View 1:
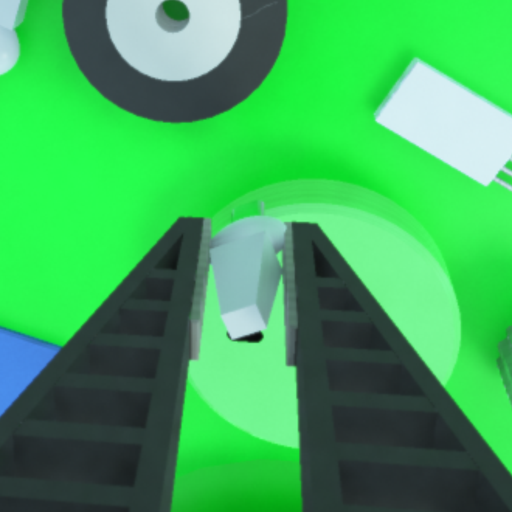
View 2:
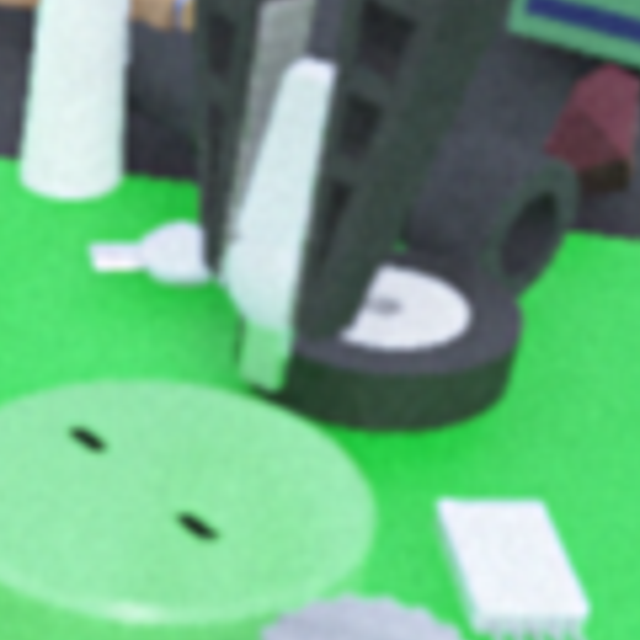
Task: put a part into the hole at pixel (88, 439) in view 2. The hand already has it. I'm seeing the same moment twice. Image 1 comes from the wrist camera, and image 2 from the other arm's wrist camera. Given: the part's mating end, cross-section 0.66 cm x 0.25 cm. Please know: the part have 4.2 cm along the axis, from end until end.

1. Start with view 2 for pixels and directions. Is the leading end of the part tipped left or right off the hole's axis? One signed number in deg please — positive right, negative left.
-1
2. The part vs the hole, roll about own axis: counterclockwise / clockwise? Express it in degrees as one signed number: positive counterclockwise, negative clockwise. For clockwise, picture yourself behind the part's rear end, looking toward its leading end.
24
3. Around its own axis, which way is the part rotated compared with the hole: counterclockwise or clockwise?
Counterclockwise
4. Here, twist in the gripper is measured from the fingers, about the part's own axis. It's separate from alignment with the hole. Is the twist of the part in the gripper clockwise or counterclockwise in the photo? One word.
counterclockwise
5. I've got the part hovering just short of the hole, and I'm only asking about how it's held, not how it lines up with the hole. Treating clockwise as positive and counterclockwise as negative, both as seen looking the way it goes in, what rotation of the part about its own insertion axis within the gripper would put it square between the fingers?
24°
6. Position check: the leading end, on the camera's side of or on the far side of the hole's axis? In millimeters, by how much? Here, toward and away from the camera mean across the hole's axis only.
18.5 mm to the far side
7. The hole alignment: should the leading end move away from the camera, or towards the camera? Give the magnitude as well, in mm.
18.5 mm towards
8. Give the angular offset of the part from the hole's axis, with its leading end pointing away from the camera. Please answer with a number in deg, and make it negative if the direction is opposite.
1
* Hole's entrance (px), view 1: [245, 335]
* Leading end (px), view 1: [248, 208]
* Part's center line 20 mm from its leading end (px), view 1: [246, 255]
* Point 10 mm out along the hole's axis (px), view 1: [242, 362]
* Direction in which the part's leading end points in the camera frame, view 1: [0.14, -0.37, 0.92]
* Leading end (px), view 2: [259, 379]
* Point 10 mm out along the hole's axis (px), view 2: [94, 371]
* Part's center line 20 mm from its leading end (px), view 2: [284, 243]
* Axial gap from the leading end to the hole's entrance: 1.0 mm
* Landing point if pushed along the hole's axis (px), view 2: [257, 386]
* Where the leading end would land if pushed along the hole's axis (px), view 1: [248, 206]
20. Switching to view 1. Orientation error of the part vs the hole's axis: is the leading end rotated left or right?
Left
